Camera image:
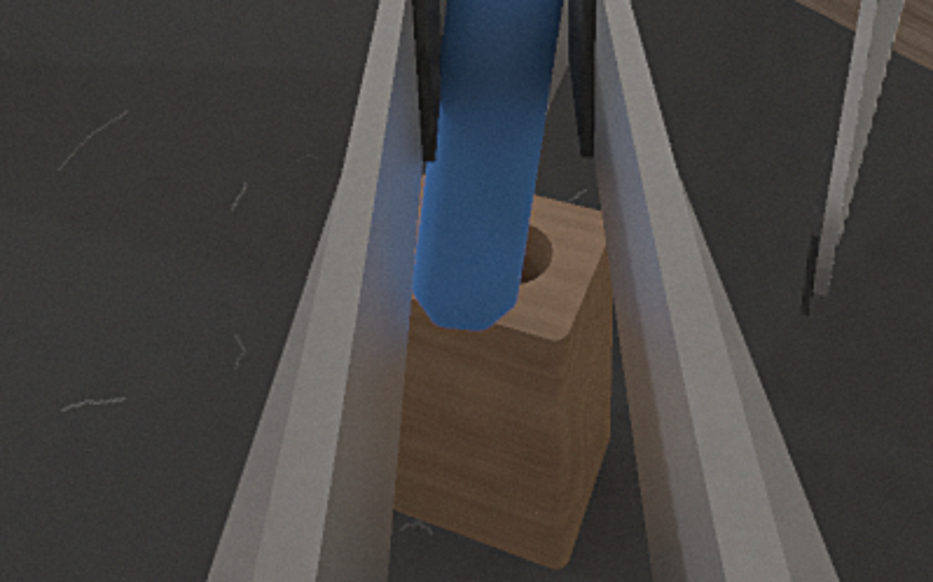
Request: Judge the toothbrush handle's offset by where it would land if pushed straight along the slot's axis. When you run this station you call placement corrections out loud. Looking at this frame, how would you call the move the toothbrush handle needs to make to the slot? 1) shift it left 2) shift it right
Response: 2
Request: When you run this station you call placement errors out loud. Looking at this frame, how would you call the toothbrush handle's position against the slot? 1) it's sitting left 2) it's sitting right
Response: 1
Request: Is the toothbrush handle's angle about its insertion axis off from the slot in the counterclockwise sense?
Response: Yes.
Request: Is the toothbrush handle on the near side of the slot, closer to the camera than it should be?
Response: Yes
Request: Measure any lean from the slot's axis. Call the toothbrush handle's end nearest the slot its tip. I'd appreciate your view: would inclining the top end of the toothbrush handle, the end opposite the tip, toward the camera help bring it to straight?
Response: Yes
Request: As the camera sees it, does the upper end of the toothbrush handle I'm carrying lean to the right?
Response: Yes
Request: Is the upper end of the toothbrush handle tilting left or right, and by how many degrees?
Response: Right, 9.1 degrees
